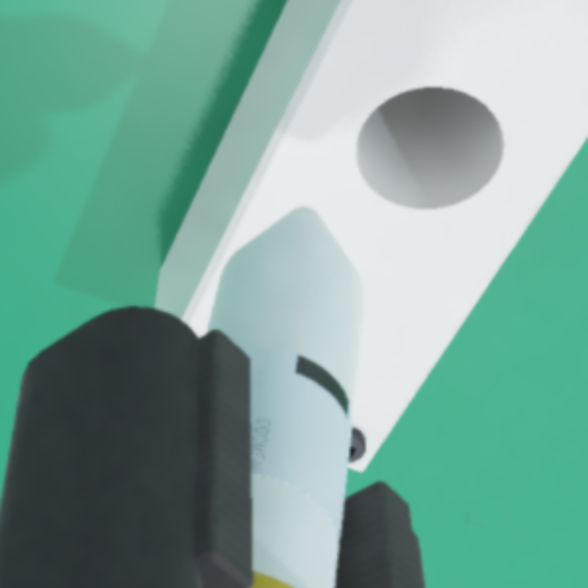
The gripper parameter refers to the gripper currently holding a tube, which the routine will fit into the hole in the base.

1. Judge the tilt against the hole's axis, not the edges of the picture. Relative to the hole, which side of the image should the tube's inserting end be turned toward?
Left
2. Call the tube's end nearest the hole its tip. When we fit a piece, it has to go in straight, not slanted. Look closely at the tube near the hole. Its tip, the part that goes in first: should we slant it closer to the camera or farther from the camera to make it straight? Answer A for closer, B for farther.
A
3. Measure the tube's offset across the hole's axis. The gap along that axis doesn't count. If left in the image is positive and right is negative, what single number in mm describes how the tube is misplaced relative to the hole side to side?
+14.9 mm
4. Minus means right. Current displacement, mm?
14.9 mm
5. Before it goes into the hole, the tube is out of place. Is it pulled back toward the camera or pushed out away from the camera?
Pushed out
